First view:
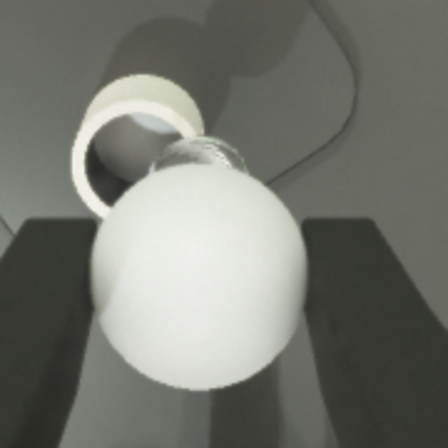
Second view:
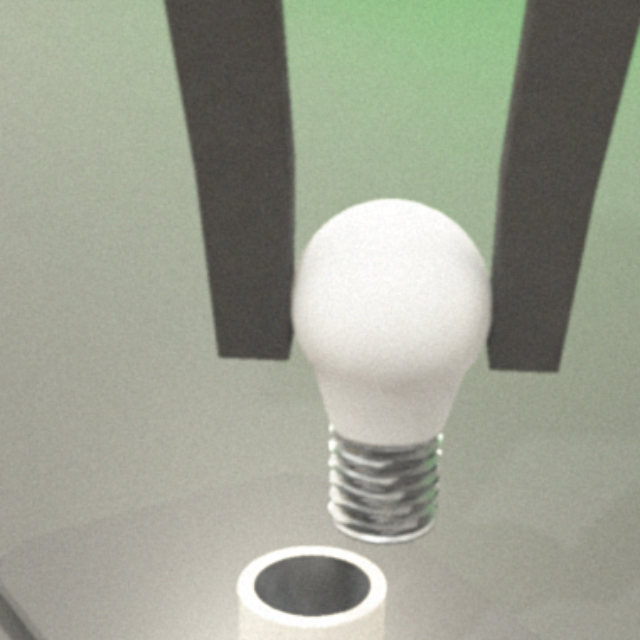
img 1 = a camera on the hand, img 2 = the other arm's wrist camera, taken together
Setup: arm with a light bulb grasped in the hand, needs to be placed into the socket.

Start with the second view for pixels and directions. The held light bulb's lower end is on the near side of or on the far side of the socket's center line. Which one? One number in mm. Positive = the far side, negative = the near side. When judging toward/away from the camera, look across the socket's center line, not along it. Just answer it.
0.4
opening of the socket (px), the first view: (137, 164)
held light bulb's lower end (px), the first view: (199, 183)
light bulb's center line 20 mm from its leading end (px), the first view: (199, 241)
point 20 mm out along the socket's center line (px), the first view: (129, 215)
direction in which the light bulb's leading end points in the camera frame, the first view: [0.00, -0.17, 0.98]
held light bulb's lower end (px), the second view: (383, 519)
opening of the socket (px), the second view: (312, 584)
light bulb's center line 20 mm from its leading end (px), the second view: (388, 374)
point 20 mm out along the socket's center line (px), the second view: (314, 446)
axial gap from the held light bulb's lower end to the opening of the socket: 9.7 mm
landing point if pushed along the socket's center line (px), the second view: (380, 584)
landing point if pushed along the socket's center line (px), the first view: (199, 160)
